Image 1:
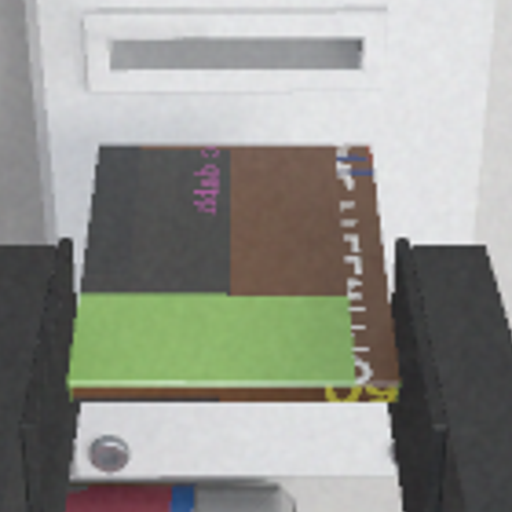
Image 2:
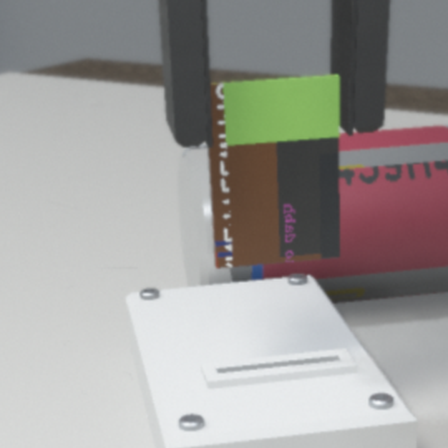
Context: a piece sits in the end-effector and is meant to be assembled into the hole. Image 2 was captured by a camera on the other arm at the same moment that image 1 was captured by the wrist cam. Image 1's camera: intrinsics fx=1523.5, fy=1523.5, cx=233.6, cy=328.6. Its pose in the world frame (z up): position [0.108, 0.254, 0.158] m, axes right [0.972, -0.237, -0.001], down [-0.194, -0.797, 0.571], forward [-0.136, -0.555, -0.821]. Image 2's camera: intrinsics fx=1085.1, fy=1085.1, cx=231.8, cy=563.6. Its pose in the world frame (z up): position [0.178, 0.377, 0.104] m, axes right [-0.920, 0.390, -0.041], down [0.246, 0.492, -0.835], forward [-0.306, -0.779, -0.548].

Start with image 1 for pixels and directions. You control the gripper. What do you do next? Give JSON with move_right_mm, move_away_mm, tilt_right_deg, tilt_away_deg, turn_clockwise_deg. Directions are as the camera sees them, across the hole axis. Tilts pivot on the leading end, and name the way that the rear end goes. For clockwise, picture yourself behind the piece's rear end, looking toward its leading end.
{"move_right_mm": 0.0, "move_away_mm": 0.1, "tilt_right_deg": 0, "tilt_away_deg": -5, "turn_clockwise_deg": 0}
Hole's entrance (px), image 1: (234, 55)
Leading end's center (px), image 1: (234, 152)
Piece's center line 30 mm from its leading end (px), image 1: (233, 375)
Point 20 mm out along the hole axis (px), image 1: (234, 151)
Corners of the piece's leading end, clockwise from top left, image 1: (98, 142), (370, 143), (369, 163), (100, 162)
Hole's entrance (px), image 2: (279, 363)
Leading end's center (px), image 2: (277, 262)
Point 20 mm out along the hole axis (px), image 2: (277, 265)
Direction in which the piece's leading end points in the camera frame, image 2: [0.05, 0.88, 0.48]
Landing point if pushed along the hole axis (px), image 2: (279, 363)
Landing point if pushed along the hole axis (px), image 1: (234, 54)
